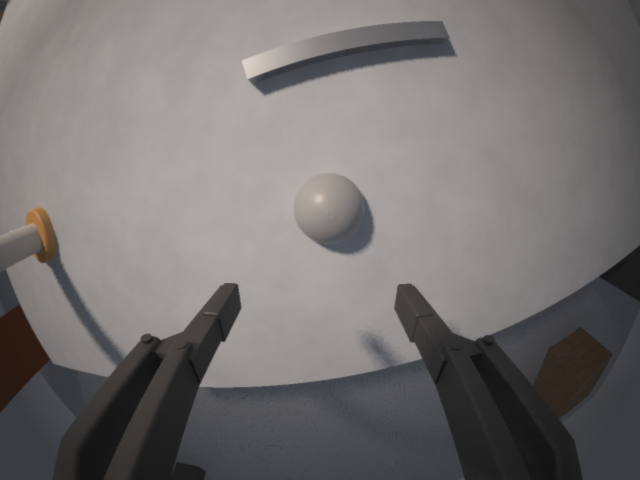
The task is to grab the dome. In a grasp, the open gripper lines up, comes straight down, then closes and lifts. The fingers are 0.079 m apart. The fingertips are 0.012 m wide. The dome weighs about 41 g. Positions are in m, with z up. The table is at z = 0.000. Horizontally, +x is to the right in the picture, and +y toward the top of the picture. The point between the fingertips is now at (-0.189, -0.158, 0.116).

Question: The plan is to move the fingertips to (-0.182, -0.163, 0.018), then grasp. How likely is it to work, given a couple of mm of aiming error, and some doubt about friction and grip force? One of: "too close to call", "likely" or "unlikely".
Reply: unlikely

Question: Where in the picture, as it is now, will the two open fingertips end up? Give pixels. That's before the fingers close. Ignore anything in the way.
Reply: (281, 244) and (371, 245)
